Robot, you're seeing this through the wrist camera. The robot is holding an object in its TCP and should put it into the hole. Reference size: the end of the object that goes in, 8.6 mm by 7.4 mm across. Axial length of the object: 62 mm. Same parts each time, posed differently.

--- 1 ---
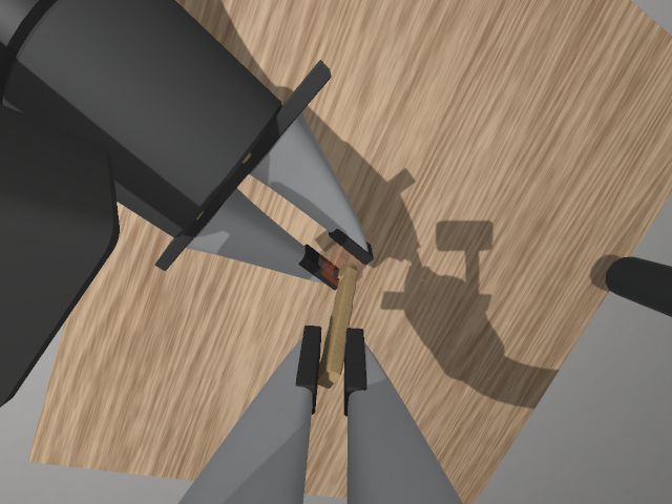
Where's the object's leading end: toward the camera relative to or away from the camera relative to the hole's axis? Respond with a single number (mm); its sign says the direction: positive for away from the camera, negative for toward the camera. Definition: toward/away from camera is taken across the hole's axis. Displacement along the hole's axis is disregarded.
-4.0

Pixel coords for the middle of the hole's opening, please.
(342, 275)

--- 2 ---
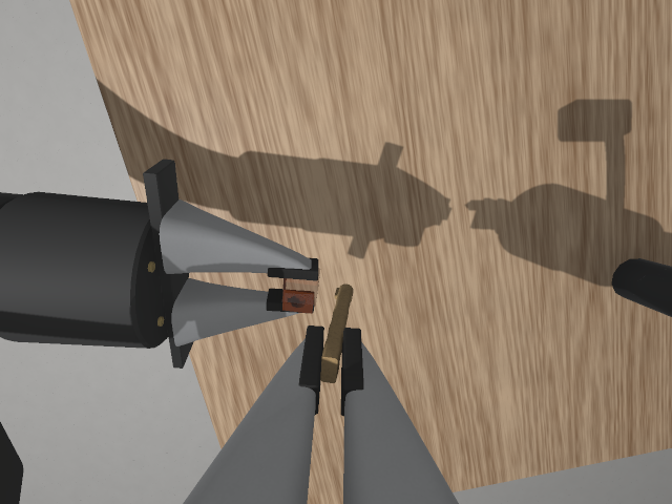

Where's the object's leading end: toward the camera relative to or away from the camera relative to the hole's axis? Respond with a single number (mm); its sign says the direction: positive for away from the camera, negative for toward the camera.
-11.4

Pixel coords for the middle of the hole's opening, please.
(298, 302)

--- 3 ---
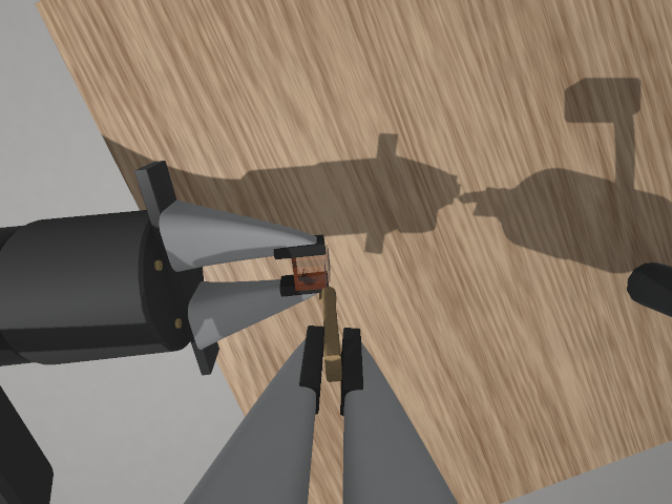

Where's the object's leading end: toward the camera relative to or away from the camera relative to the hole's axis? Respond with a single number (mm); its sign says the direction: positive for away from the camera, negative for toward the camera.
5.7

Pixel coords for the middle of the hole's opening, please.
(309, 278)

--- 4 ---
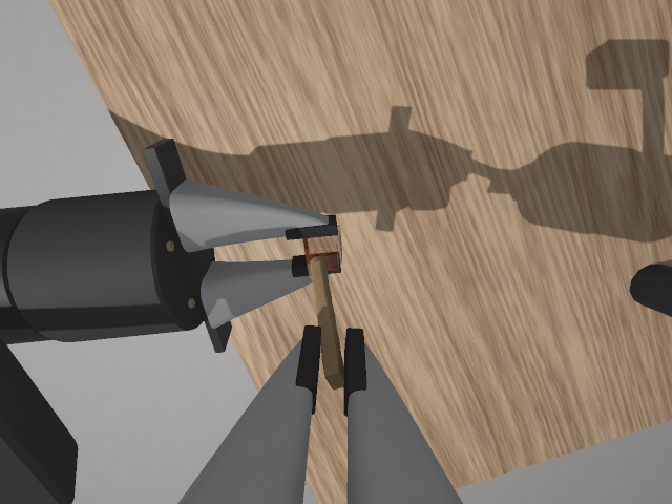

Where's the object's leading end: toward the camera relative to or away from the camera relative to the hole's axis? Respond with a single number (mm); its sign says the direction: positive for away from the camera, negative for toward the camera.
-2.4

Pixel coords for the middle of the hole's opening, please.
(321, 259)

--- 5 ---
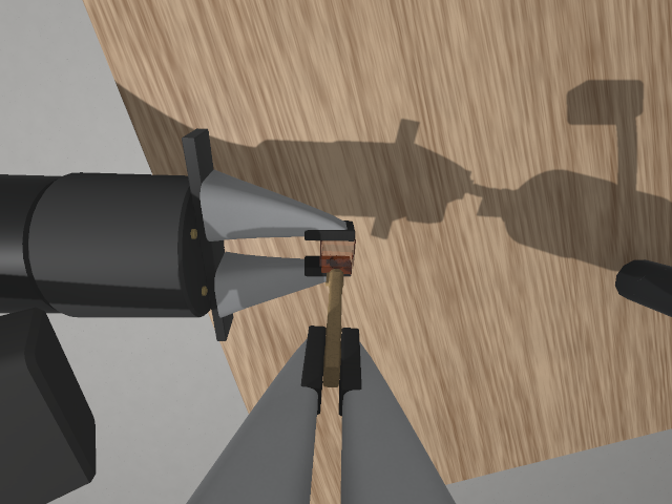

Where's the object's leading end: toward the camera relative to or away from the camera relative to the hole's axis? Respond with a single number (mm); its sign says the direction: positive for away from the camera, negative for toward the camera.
0.0

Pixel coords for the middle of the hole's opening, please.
(336, 262)
